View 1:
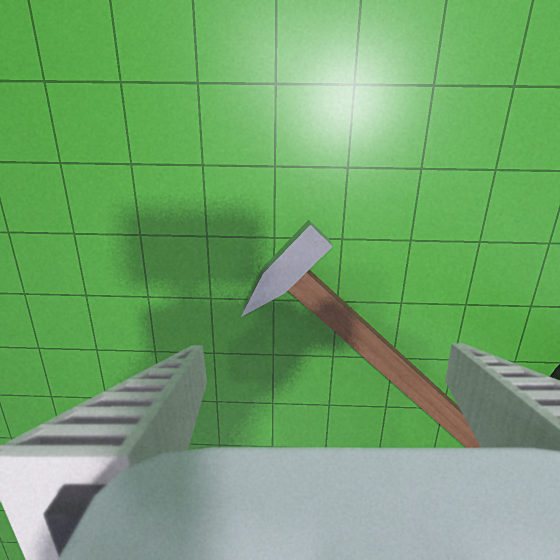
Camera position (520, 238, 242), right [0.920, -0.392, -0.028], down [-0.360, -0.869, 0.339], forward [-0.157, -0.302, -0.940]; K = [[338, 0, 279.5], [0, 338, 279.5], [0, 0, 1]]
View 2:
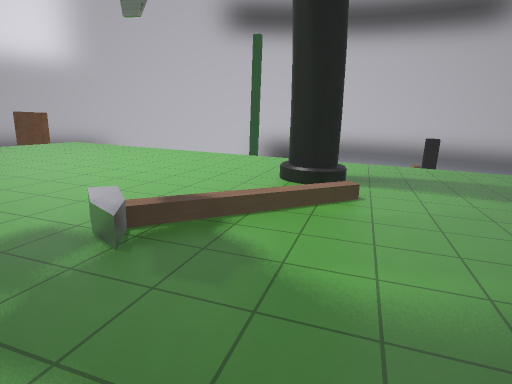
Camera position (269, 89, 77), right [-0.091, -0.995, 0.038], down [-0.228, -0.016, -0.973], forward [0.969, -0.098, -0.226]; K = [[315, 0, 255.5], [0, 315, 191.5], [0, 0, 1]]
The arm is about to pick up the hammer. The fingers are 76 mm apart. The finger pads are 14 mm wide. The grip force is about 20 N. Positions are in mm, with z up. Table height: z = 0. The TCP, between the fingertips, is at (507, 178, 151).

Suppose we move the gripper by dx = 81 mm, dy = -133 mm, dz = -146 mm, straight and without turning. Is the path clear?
No.

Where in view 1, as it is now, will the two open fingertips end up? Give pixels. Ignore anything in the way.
(412, 359) and (509, 358)

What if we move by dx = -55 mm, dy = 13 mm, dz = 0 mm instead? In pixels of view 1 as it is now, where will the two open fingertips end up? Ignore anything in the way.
(40, 385) and (269, 384)

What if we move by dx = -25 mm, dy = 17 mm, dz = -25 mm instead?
(142, 313) and (340, 311)

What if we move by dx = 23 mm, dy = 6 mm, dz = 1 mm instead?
(263, 325) and (523, 323)

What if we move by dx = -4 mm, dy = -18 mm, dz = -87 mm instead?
(248, 305) and (381, 303)

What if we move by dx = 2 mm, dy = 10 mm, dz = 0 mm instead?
(195, 337) and (446, 335)

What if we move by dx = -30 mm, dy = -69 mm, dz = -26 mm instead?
(229, 469) and (393, 470)

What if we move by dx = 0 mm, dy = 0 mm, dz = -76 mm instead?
(239, 281) and (383, 279)
